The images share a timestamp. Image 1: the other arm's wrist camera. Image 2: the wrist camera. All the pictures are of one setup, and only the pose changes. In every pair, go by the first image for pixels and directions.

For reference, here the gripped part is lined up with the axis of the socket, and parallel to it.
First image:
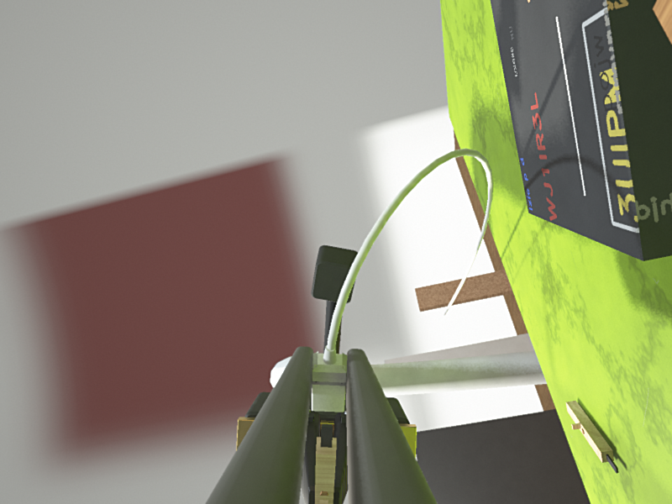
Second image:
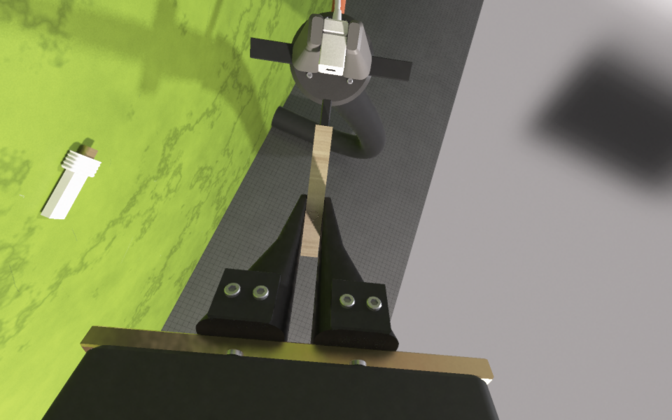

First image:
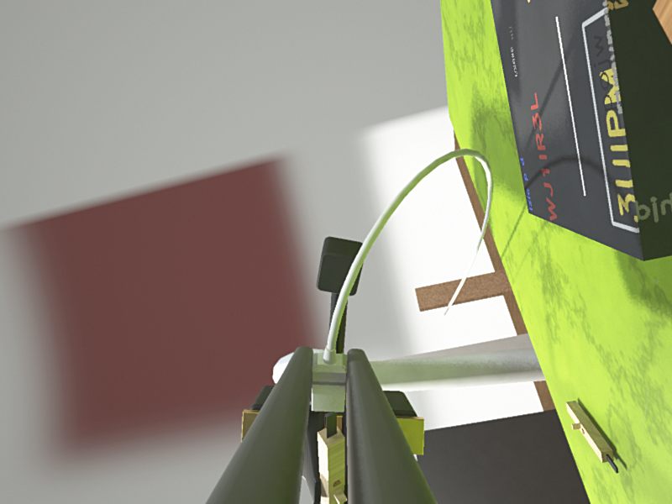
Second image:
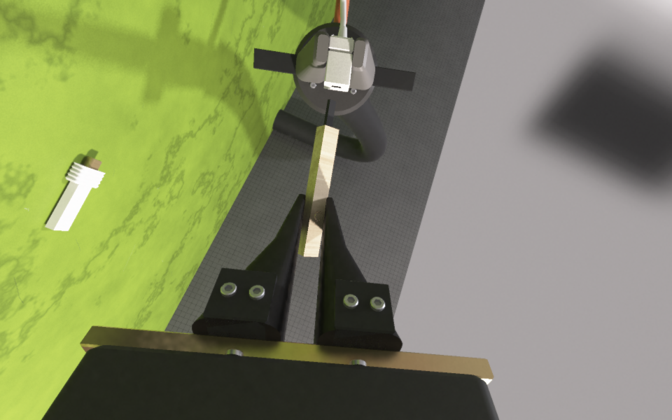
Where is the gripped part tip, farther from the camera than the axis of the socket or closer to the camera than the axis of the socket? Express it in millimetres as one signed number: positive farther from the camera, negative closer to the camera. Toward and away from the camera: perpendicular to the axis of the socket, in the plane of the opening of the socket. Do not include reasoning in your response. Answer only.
0
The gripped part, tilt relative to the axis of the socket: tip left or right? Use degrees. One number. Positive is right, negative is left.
-3
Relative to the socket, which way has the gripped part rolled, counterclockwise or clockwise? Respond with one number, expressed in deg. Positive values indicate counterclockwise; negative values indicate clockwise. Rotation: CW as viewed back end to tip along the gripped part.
-32
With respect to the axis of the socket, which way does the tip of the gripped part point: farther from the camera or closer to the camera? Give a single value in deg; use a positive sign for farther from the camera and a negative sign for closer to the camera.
0
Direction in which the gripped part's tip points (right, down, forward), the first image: [-0.01, -0.82, -0.57]
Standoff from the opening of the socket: 7 mm

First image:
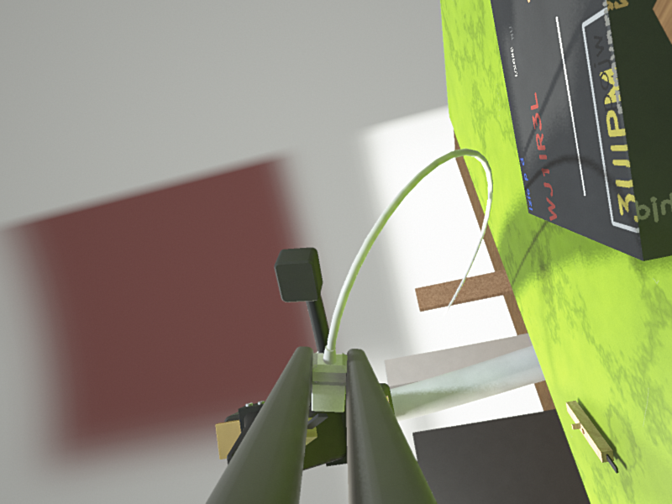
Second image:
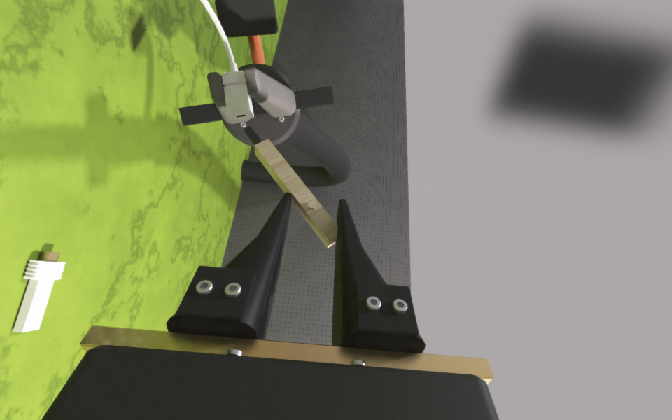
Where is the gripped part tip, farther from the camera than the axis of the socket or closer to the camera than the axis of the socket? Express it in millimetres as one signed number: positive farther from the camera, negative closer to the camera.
-1
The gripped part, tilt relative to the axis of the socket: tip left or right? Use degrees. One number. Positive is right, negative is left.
27
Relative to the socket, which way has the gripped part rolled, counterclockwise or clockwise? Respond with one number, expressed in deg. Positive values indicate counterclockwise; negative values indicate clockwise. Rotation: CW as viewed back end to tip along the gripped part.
-16
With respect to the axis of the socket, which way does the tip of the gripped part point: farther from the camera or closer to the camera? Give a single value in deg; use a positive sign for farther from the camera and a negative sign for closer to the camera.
-13
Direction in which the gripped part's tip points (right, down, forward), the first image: [0.48, -0.59, -0.65]
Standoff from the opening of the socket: 7 mm

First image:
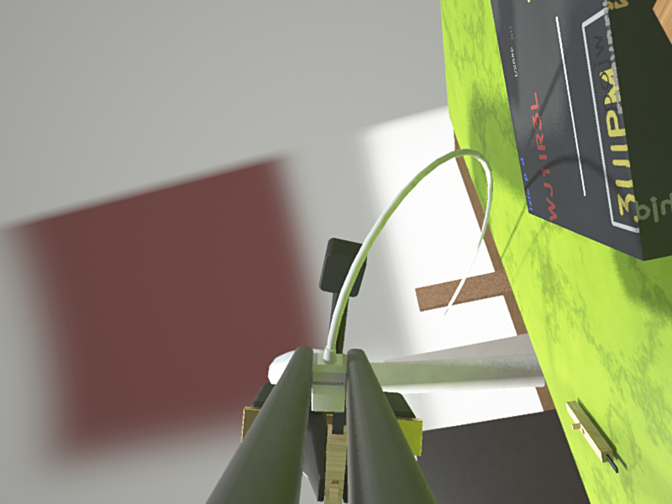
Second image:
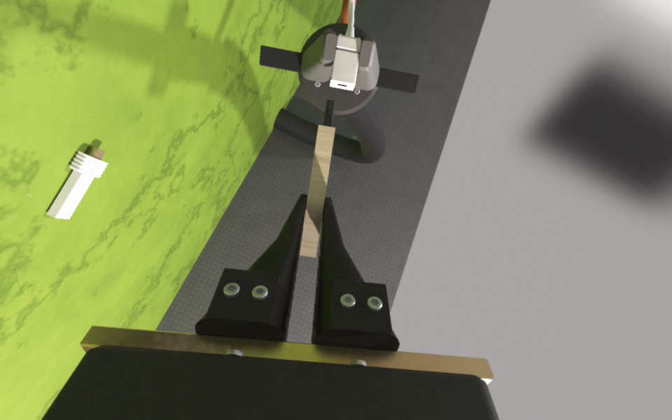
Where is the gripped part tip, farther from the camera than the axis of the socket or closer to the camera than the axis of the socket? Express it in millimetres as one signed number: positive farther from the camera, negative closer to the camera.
3
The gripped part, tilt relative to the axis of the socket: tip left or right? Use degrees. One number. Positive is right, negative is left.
0
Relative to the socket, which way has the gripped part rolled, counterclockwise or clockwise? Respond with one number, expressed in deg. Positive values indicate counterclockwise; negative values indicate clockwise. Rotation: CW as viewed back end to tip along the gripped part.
2
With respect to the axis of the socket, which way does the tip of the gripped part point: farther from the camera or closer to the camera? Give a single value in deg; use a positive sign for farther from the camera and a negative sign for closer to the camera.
0
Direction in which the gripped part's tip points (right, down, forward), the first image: [0.04, -0.82, -0.57]
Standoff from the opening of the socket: 10 mm

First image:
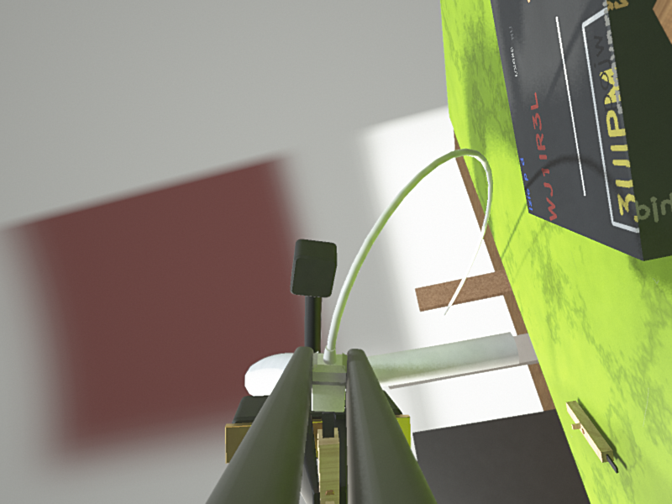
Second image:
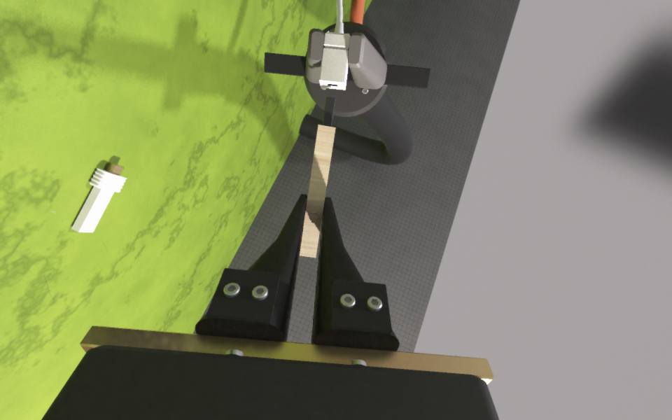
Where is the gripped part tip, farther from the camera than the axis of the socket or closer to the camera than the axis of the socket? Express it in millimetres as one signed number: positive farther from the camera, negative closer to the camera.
0
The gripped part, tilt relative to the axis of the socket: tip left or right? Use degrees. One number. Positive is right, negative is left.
-2
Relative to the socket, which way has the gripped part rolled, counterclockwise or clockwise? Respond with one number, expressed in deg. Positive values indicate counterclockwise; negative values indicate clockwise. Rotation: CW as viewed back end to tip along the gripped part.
-6
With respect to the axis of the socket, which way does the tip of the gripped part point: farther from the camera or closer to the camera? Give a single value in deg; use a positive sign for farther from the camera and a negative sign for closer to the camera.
6
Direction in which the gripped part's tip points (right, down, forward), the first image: [0.00, -0.88, -0.48]
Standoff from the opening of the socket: 6 mm

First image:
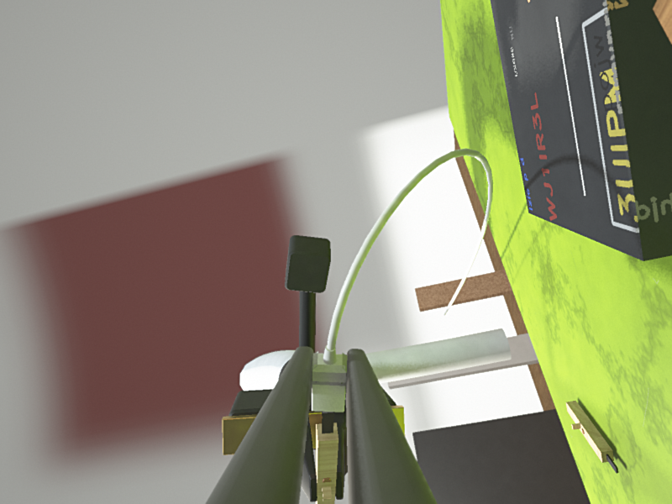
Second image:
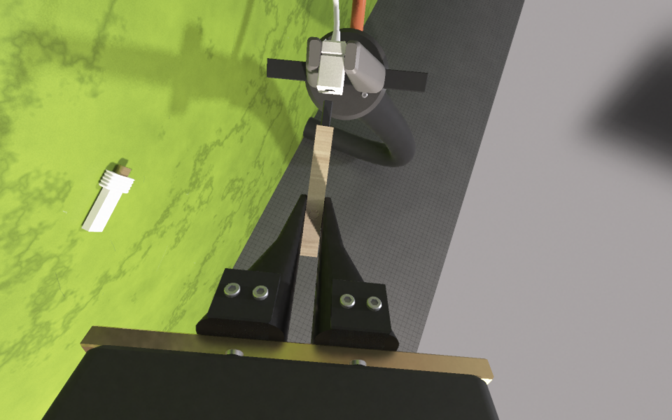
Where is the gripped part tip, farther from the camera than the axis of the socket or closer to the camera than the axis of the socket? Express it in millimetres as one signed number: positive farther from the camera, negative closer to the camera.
0
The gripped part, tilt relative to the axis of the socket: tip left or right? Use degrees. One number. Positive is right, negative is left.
0
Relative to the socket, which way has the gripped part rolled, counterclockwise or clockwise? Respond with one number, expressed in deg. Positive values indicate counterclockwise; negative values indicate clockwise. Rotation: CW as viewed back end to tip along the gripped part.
-7
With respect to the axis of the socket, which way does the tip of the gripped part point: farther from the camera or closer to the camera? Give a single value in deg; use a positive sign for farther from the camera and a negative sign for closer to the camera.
-1
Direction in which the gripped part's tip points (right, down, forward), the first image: [0.03, -0.81, -0.59]
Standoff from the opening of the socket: 5 mm
